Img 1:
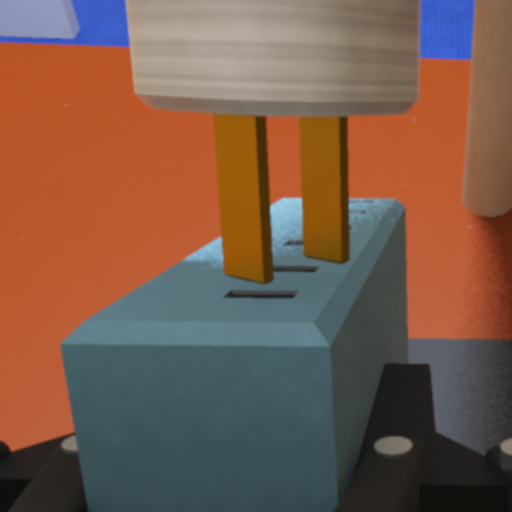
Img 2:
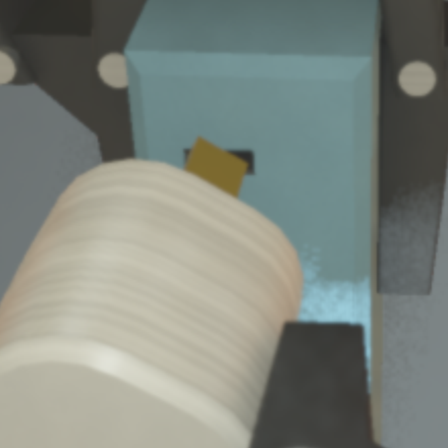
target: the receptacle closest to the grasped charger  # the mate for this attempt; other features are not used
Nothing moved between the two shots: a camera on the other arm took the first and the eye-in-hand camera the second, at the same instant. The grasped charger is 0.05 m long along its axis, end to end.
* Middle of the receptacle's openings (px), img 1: (274, 280)
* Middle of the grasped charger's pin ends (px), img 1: (289, 269)
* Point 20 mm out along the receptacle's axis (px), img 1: (262, 110)
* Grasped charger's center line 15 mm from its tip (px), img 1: (284, 138)
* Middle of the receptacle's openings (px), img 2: (222, 209)
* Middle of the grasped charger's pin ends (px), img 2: (194, 193)
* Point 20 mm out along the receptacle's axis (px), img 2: (196, 307)
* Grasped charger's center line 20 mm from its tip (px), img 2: (159, 291)
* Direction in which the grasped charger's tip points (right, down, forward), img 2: [0.05, -0.57, 0.82]
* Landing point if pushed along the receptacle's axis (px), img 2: (197, 183)
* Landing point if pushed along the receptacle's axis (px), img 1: (291, 287)

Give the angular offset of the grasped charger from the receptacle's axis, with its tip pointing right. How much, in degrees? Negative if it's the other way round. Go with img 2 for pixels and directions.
1

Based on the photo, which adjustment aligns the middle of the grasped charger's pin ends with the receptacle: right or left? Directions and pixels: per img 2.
Right

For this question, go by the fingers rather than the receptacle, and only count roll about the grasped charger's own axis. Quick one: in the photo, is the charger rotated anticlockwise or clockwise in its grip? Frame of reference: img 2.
It's rotated clockwise in its grip.

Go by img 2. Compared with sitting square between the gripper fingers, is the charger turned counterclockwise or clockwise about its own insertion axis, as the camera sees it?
Clockwise

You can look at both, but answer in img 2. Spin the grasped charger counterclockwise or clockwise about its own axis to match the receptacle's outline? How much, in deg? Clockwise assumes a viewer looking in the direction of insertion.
Counterclockwise, 32°

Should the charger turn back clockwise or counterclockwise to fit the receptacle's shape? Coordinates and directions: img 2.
counterclockwise

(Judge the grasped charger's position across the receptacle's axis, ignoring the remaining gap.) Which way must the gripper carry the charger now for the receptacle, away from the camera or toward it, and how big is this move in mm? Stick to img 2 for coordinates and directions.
Away from the camera, 2.4 mm.

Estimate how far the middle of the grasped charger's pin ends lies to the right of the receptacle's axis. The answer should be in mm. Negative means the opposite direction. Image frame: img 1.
1.8

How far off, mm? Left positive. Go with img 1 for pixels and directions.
-1.8 mm

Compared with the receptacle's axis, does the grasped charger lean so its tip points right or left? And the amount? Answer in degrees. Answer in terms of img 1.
Left, 1°
